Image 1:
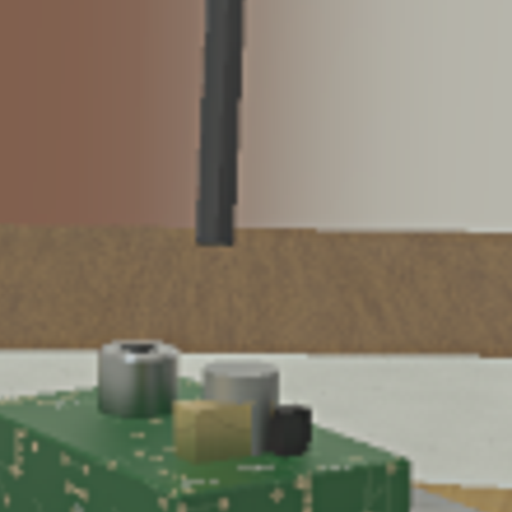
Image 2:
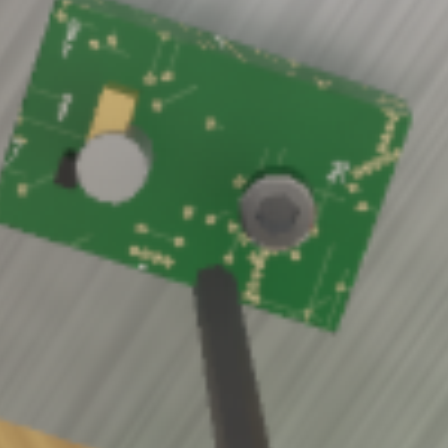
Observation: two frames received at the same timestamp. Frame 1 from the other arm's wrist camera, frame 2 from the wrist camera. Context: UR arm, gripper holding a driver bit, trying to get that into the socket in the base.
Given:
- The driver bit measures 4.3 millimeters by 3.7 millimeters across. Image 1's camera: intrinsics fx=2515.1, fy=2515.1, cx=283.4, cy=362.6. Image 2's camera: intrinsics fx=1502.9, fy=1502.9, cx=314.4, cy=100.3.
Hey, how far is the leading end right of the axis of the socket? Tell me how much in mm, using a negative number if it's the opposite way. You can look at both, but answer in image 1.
7.3
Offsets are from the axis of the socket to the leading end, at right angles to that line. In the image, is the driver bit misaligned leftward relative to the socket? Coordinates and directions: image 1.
No
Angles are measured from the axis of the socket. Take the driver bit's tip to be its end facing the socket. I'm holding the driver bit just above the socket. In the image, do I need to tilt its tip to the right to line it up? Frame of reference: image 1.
Yes
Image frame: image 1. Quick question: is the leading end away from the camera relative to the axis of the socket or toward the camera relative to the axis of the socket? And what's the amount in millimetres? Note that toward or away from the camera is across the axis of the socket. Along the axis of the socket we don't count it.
0.5 mm toward
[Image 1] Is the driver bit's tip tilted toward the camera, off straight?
Yes.
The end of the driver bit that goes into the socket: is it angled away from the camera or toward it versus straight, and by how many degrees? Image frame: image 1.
Toward the camera, 14°
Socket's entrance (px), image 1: (138, 348)
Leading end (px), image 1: (214, 245)
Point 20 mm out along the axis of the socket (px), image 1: (140, 146)
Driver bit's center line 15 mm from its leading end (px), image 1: (221, 93)
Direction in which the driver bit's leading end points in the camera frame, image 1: [-0.04, 1.00, -0.03]
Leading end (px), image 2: (214, 281)
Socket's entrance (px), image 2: (277, 214)
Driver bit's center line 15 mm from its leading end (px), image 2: (227, 362)
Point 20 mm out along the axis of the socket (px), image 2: (274, 264)
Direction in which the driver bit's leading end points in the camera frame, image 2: [-0.14, -0.36, 0.92]
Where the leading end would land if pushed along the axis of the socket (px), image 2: (219, 254)
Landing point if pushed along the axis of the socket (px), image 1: (212, 350)
